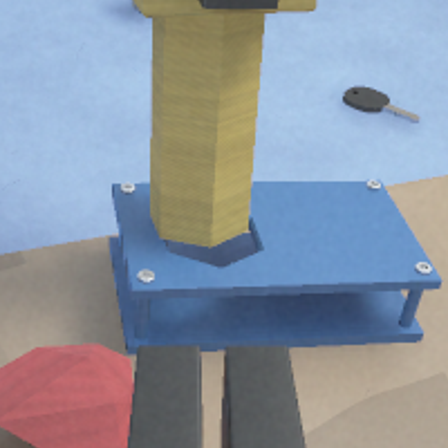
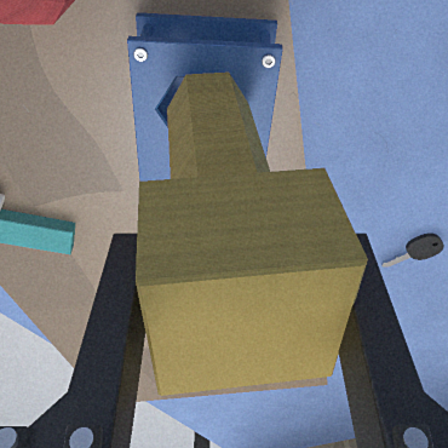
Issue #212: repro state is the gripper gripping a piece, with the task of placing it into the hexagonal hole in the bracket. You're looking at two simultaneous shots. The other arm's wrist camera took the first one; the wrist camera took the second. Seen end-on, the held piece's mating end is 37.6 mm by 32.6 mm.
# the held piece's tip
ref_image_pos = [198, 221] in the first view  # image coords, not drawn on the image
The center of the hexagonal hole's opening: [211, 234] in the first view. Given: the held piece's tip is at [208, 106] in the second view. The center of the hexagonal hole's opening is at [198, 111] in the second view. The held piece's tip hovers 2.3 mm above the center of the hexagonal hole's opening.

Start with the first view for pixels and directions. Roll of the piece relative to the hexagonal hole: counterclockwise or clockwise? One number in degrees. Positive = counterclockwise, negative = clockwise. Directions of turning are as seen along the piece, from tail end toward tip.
3

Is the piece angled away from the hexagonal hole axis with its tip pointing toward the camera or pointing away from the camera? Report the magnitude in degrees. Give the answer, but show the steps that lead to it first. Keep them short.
If it were straight, the piece would be seen about 55° from end-on
It's seen about 61° from end-on
Its tail end leans 61 - 55 = 6° away from the camera, so its tip points toward the camera
=> 6 degrees toward

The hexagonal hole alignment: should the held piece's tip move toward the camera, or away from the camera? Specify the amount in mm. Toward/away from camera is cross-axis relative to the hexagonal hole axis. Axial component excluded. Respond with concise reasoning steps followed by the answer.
The first view: tip at [198, 221], hexagonal hole at [211, 234]
The second view: tip at [208, 106], hexagonal hole at [198, 111]
Let g be the gap along the axis, d the offset away from the first view's camera, and s the offset to the right in the first view
s ≈ -5.4 mm
In the first view it looks 3.8 mm out along the axis: 0.82 g + 0.58 d + 0.01 s = 3.8
In the second view it looks 4.4 mm across the axis (right is positive): 0.98 d - 0.22 s = 4.4
Solving: g = 2.4 mm, d = 3.3 mm
=> 3.3 mm toward

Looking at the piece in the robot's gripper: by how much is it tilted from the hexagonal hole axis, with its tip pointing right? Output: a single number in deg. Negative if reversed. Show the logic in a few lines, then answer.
Tip at [198, 221]
50 mm back along its center line: [204, 92]
If it were straight, that would be at [213, 98]
The difference has a component of 10.4 px left
At about 2.98 px/mm, that's 10.4 / 2.98 = 3.5 mm
Its tail end leans asin(3.5 / 50) = 4° that way, so its tip points right
=> 4

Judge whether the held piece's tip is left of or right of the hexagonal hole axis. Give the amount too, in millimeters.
5.4 mm left

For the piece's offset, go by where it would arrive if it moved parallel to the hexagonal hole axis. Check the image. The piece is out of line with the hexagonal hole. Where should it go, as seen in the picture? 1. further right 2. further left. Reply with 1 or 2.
1
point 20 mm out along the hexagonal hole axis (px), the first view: [217, 187]
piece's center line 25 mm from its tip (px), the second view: [213, 136]
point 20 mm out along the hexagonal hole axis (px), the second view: [196, 136]
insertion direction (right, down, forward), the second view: [0.00, -0.68, 0.74]
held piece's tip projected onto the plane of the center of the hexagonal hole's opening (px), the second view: [208, 103]
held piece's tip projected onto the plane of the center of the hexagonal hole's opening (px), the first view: [197, 226]
